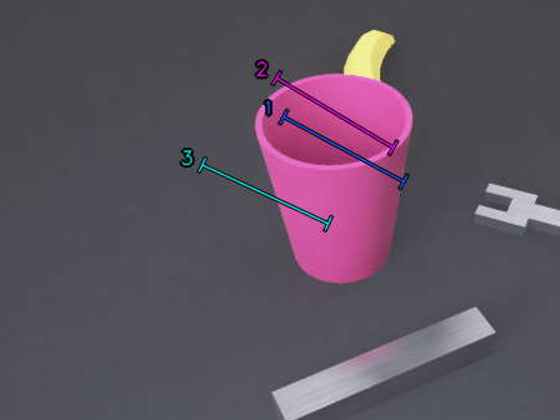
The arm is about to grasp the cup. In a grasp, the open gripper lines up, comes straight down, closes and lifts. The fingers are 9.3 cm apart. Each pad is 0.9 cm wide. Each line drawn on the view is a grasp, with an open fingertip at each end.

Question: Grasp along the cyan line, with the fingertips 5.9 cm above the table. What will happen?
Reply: A finger hits the cup on the way in.
